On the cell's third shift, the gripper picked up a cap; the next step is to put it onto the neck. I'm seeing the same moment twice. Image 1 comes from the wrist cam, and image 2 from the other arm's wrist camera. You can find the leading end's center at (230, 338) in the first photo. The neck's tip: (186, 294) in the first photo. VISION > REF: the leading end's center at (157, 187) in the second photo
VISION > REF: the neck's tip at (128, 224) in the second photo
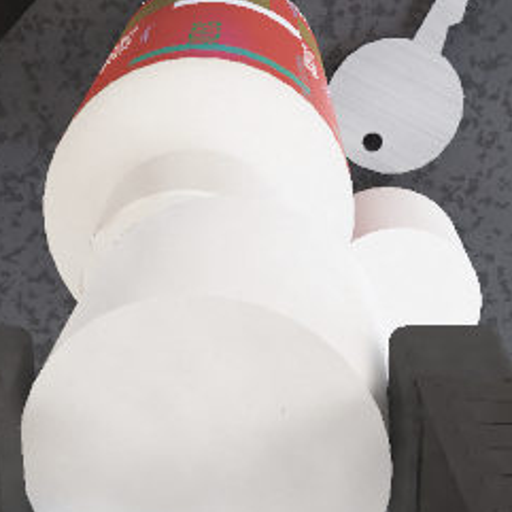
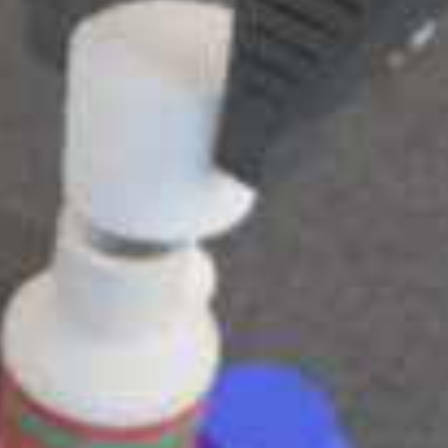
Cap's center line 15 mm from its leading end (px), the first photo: (215, 408)
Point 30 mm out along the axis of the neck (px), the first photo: (167, 425)
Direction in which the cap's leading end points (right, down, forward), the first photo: [0.14, -0.34, 0.93]
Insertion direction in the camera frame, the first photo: [0.06, -0.34, 0.94]
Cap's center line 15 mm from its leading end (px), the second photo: (166, 106)
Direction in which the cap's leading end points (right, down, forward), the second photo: [0.03, 0.73, 0.69]
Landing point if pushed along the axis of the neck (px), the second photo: (148, 239)
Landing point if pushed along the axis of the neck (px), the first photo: (233, 296)
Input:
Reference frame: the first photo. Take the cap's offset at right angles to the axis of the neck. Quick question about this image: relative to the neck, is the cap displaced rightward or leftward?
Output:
It's displaced rightward.
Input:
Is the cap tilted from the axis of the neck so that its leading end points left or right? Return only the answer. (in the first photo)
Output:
Right
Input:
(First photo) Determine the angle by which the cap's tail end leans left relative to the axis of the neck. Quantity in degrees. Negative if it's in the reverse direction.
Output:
4.3
